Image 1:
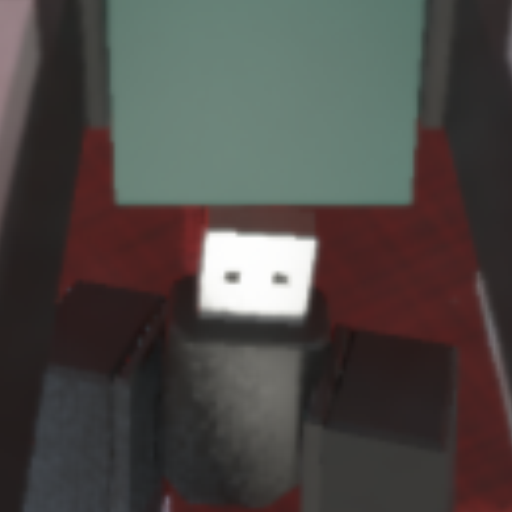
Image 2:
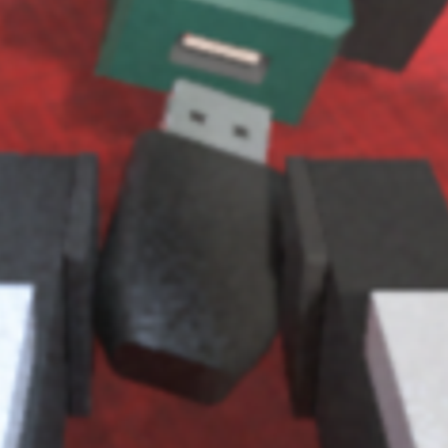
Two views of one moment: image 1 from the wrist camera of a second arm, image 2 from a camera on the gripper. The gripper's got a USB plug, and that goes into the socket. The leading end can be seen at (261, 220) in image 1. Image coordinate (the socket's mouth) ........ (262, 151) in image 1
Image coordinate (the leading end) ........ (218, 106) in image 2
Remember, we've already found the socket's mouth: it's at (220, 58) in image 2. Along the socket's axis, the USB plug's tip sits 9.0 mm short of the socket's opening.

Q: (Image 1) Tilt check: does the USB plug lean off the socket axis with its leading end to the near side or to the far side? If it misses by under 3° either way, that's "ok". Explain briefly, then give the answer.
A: Leading end at (261, 220)
30 mm back along its center line: (233, 428)
If it were straight, that would be at (258, 426)
The difference has a component of 3.6 px to the near side
At about 7.67 px/mm, that's 3.6 / 7.67 = 0.5 mm
Its back end leans asin(0.5 / 30) = 1° that way, so its leading end points to the far side
So: ok
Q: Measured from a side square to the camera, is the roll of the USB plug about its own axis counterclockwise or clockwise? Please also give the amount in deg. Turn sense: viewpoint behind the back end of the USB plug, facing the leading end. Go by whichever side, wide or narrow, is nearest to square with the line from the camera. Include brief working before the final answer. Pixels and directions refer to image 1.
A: Across its leading end, its midline runs from (206, 216) to (316, 223)
Square to the camera, that would run from (206, 210) to (316, 229)
So it's rolled about 8° clockwise
So: Clockwise, 8°
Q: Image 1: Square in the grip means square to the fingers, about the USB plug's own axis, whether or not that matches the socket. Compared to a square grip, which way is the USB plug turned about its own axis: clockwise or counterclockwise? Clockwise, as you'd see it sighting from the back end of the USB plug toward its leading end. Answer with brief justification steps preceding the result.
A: Across its leading end, its midline runs from (206, 216) to (316, 223)
Square in the fingers, that would run from (208, 205) to (315, 235)
So it's rolled about 17° clockwise
So: Clockwise
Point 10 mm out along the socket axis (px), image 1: (261, 227)
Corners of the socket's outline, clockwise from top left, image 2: (179, 32), (272, 57), (259, 84), (168, 60)
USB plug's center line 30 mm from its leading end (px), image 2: (184, 302)
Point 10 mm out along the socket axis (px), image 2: (218, 112)
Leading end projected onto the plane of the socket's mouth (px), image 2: (220, 58)
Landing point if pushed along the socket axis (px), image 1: (262, 151)
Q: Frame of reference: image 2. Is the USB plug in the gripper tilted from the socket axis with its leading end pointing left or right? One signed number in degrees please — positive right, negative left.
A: 5
